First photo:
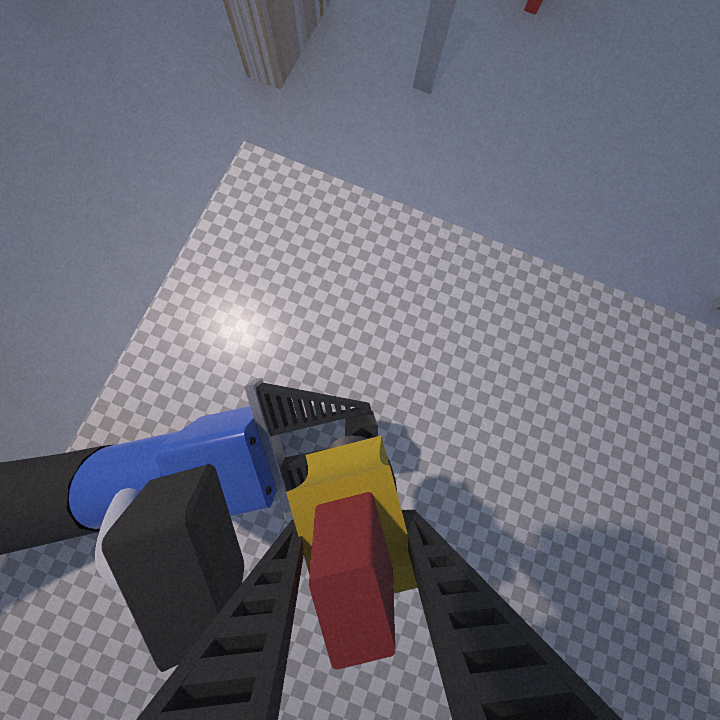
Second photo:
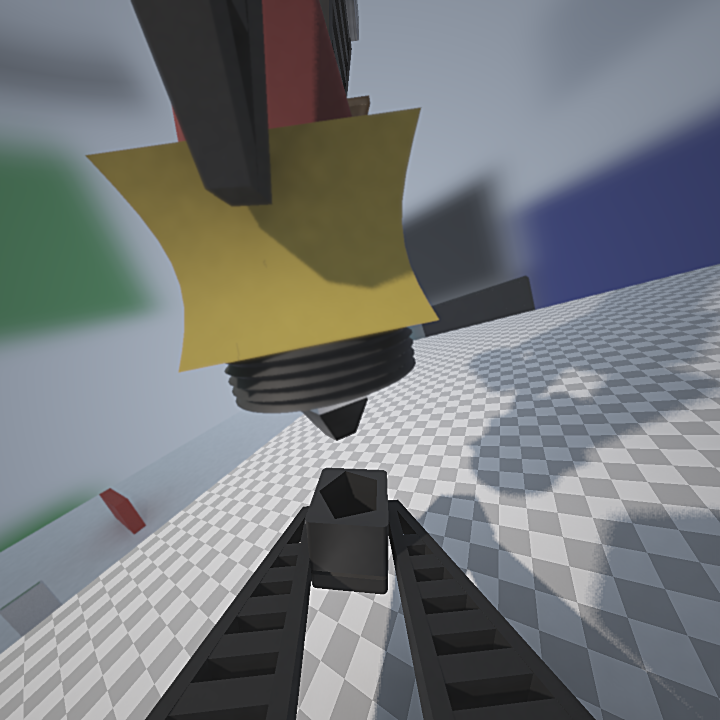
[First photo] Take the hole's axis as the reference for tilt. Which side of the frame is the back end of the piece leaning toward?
Left
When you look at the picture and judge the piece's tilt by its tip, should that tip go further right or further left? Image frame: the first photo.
The tip should go further left.
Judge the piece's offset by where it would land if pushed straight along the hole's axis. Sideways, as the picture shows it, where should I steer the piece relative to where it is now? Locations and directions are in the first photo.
Further right
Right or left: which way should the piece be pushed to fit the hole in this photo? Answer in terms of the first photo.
It should be pushed to the right.
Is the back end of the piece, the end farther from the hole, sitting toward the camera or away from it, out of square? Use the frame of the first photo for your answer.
Toward the camera
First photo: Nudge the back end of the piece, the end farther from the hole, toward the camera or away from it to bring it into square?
Away from it
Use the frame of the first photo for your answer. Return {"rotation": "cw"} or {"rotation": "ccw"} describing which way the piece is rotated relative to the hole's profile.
{"rotation": "ccw"}
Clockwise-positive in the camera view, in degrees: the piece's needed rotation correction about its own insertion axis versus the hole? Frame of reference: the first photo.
12°
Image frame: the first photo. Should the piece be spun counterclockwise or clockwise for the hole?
Clockwise
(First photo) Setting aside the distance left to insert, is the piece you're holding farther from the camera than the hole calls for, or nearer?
Nearer
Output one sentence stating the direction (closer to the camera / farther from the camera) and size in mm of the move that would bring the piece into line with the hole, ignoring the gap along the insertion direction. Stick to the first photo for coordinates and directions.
Move it 1 mm farther from the camera.
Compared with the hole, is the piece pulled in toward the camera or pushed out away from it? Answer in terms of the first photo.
Pulled in
